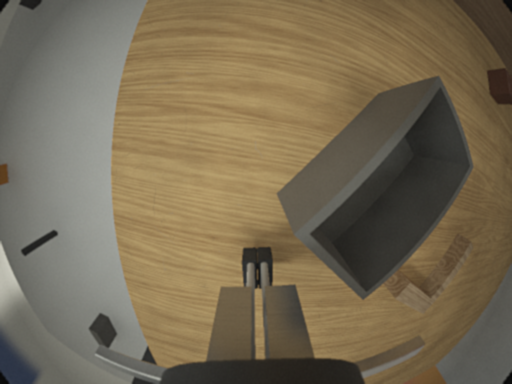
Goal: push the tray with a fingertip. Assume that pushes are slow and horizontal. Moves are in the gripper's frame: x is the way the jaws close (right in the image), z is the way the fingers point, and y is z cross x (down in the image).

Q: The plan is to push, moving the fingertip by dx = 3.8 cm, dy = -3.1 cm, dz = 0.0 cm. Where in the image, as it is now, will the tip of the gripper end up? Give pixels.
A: [320, 213]

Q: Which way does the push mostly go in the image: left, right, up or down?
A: right

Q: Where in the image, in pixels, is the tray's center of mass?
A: [378, 178]

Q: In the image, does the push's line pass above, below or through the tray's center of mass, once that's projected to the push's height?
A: Through it

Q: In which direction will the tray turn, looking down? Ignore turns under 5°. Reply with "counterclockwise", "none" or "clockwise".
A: none
